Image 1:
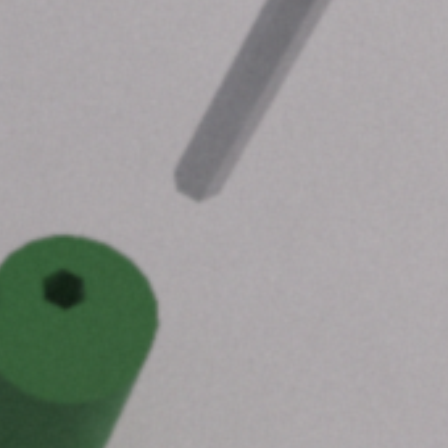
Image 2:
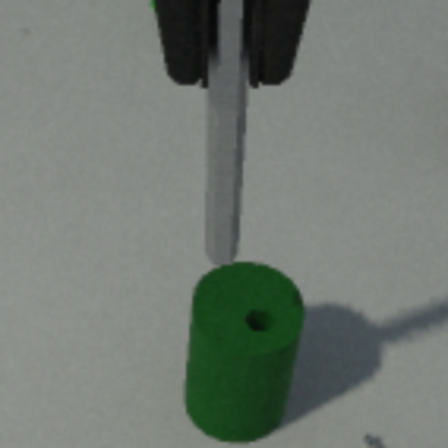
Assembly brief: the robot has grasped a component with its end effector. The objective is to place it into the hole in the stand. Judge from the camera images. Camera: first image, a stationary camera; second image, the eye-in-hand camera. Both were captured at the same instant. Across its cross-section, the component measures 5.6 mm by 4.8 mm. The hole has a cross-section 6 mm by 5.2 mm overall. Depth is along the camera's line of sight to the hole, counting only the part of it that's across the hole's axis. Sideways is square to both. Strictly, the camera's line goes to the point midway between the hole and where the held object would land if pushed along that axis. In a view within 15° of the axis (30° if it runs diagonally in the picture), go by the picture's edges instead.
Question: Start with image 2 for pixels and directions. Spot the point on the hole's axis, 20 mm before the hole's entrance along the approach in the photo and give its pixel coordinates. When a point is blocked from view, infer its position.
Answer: x=271, y=247

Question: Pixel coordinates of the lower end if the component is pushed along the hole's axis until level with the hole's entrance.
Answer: x=211, y=343

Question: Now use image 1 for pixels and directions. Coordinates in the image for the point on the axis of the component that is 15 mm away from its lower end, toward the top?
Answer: x=243, y=98

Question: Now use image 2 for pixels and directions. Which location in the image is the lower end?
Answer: x=221, y=254

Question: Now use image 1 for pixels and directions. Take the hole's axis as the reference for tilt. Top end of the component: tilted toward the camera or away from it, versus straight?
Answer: Away

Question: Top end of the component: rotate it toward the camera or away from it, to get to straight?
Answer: Toward

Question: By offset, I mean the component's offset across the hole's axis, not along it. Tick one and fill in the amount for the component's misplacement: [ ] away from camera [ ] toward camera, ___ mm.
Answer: Away from camera, 4.9 mm

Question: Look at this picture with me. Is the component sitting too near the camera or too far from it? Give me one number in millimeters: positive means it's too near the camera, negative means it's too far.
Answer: -4.9 mm

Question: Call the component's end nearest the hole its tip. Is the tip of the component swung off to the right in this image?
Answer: No.

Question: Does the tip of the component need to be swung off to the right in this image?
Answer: Yes.

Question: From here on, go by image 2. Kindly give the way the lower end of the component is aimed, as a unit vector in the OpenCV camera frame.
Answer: [0.00, 0.47, 0.88]

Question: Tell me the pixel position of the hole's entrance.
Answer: x=259, y=320

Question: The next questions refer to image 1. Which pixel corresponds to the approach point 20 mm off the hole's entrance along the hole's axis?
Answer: x=91, y=208

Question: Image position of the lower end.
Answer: x=195, y=184

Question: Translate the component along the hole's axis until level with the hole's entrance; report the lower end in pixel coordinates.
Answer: x=151, y=284

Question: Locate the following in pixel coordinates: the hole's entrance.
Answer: x=63, y=289

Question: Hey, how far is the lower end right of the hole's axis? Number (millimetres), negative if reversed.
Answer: 9.7

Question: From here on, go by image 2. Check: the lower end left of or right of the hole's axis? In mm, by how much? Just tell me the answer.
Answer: Left, 8.3 mm

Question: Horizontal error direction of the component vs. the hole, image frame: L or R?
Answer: L
